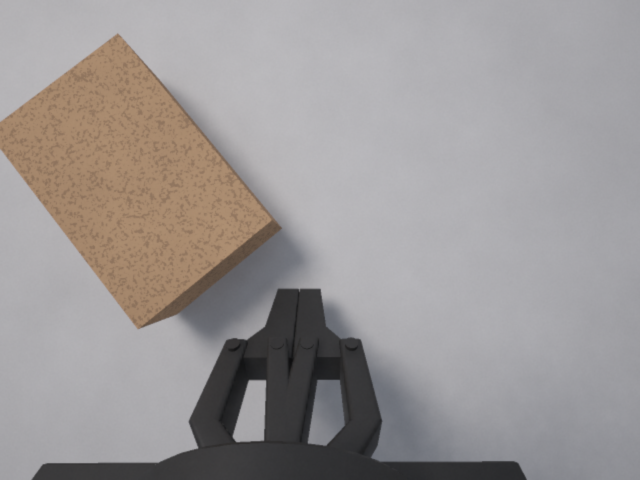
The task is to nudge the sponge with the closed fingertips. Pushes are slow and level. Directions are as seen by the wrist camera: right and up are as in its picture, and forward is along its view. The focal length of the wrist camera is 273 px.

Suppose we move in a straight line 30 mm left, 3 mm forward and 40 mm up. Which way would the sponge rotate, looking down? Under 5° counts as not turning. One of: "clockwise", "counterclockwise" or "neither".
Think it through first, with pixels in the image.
The push goes from (299, 298) to (237, 212).
In the image, it goes mostly up.
The center of mass is at (149, 185). Projected to the push's height, it's at (158, 188).
The push's line passes right of the center of mass.
Pushing up, right of the center of mass, turns it counterclockwise.
Answer: counterclockwise

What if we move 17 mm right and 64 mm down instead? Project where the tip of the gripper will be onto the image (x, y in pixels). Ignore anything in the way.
(336, 436)

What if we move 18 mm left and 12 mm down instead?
(261, 324)

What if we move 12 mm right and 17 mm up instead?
(325, 262)

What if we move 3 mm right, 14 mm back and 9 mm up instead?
(303, 283)

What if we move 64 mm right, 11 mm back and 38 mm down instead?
(449, 394)
